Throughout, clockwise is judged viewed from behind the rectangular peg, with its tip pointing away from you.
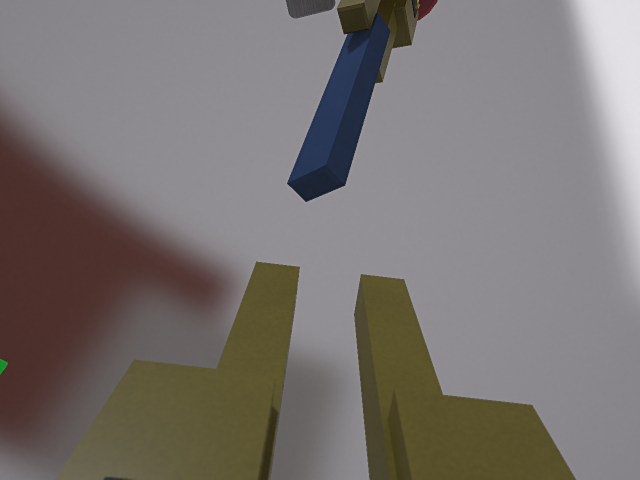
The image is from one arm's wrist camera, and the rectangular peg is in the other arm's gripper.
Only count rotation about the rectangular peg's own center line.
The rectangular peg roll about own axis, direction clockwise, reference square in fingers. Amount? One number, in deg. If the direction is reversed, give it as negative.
22
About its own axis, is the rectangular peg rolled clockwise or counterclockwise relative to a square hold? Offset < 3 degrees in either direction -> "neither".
clockwise
